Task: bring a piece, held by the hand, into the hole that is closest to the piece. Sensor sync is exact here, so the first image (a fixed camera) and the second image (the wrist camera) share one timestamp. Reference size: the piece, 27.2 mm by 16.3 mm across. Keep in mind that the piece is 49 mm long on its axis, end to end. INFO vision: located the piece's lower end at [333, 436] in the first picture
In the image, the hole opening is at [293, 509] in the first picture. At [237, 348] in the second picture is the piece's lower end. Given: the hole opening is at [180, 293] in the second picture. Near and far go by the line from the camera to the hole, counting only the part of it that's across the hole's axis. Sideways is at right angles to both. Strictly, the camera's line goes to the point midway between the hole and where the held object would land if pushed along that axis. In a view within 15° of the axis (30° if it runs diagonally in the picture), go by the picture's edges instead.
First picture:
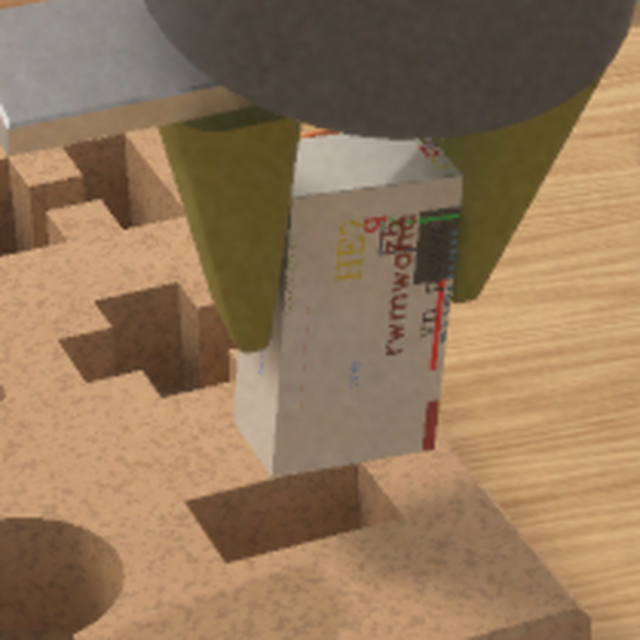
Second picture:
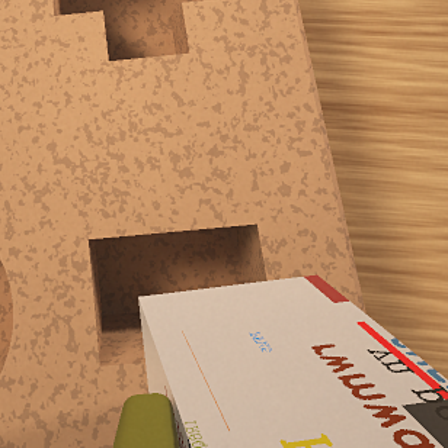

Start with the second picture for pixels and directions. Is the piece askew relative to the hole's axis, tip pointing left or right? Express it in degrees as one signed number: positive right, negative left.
-4

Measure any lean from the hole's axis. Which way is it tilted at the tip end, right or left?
left

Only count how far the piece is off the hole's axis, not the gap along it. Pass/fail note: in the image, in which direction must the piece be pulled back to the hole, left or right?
Left

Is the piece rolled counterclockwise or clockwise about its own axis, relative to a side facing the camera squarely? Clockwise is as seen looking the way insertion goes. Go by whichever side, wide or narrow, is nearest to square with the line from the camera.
clockwise

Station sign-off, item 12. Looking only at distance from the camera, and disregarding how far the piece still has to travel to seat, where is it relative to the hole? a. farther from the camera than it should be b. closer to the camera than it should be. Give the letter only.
a

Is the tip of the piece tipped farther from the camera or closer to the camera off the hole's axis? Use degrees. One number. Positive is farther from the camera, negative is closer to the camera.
-4

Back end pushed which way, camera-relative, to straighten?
Toward the camera.
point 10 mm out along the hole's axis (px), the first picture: [291, 456]
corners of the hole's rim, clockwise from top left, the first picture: [183, 501], [357, 457], [404, 517], [225, 564]
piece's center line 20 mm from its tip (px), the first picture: [343, 327]
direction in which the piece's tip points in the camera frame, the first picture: [-0.10, 0.84, 0.54]
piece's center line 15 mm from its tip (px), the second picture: [278, 411]
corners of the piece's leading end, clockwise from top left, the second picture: [138, 296], [316, 274], [339, 401], [152, 427]
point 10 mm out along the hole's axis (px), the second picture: [188, 316]
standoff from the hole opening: 13.9 mm
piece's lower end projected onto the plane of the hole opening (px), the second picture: [219, 311]
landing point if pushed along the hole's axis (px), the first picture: [336, 510]
